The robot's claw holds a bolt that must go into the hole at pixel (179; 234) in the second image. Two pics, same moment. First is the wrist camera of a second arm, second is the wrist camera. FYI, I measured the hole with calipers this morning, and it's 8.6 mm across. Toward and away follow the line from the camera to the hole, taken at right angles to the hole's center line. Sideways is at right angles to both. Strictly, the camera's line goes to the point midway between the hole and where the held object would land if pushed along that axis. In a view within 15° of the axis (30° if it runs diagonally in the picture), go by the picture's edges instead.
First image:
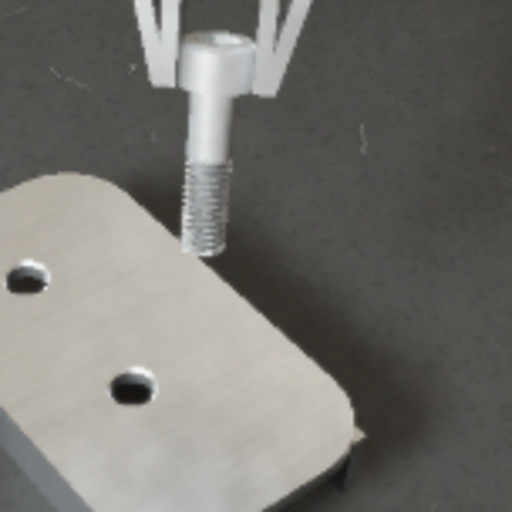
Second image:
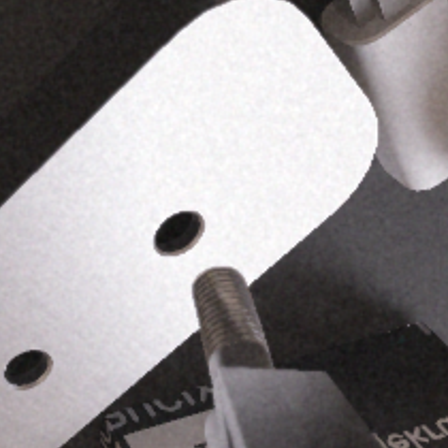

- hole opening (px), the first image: [132, 386]
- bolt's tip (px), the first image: [202, 247]
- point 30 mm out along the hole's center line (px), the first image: [130, 266]
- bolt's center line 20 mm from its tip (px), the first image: [211, 132]
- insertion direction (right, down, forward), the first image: [-0.02, 0.60, 0.80]
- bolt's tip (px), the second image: [218, 285]
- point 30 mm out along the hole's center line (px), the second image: [275, 345]
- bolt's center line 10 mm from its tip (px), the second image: [230, 331]
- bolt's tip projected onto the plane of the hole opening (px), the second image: [134, 188]
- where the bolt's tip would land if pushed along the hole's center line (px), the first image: [197, 353]
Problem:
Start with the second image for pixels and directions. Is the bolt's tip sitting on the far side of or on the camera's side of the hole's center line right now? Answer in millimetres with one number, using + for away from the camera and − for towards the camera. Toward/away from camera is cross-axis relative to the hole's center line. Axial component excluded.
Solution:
-15.0
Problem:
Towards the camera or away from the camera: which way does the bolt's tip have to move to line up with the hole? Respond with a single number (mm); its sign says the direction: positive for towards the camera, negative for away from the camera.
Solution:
-15.0
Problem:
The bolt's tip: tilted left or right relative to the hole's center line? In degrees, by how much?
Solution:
15° right
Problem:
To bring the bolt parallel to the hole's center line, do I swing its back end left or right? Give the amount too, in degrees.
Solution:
15° right
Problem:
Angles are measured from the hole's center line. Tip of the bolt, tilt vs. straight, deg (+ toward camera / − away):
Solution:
-13°
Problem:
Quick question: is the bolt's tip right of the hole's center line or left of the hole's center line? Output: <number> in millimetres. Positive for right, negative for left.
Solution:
-0.6
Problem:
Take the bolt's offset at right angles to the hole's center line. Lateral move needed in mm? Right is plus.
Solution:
0.6 mm
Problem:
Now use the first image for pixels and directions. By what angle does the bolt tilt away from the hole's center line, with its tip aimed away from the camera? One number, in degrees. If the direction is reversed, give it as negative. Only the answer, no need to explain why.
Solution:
-20
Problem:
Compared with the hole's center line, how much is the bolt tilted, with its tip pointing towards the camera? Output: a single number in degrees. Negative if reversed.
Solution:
+20
